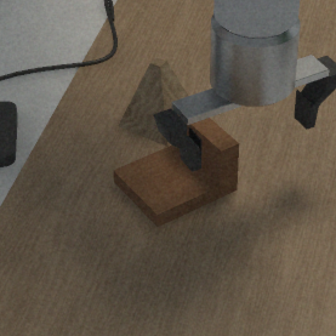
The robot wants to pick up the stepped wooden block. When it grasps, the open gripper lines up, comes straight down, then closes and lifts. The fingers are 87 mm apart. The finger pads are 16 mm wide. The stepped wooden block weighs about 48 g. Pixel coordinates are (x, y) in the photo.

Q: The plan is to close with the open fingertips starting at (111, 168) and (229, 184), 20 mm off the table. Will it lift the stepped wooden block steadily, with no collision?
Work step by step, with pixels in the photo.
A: Way in: clear.
The fingers overlap it by 24 mm from their tips.
They only catch its edge, so the first finger pushes it aside.
Answer: No.
